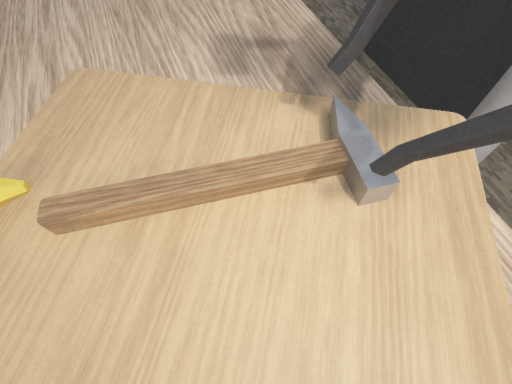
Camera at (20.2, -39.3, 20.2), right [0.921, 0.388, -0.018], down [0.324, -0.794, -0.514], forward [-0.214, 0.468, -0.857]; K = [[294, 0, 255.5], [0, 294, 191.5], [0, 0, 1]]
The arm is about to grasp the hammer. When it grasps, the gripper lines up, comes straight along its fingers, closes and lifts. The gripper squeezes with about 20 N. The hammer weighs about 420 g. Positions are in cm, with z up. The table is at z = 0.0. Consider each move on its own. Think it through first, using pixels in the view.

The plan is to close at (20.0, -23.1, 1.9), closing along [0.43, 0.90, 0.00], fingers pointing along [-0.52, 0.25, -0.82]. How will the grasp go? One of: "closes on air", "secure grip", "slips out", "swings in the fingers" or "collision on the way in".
Open fingertips: (300, 177) and (369, 122)
Their height above the table: 1.9 cm
Way in: clear.
The fingers overlap it by 1.2 cm from their tips.
They meet a corner or a slope.
That's too steep for friction to hold.
Answer: slips out

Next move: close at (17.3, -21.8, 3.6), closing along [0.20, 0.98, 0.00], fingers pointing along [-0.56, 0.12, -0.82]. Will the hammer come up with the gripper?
Open fingertips: (285, 146) and (336, 83)
Their height above the table: 3.6 cm
Way in: clear.
Between the pads: nothing. They close 1.3 cm to the side of it.
Answer: No.
